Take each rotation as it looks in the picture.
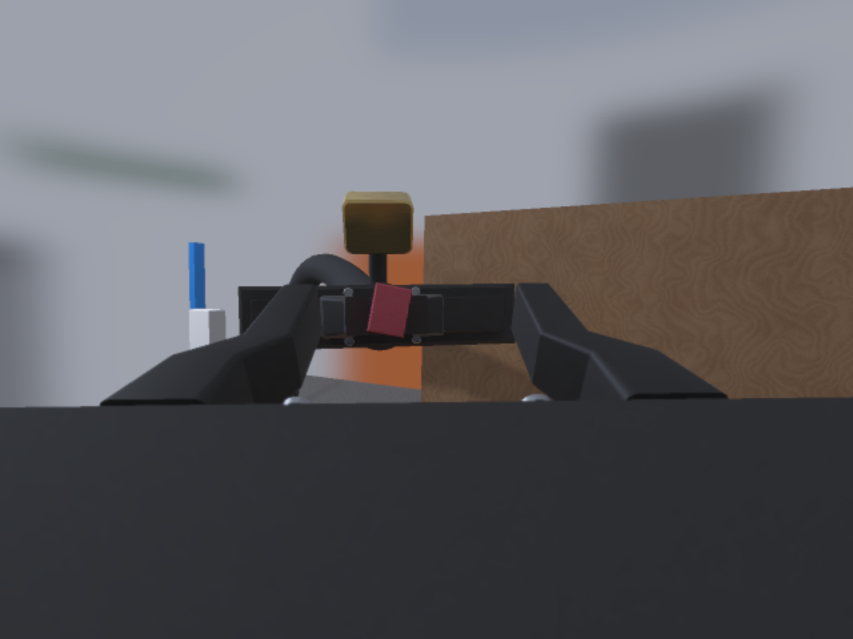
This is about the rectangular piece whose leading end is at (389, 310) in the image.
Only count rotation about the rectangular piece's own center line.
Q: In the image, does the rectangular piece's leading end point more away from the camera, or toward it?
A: toward
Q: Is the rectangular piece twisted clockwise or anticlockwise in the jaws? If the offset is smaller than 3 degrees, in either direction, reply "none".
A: clockwise
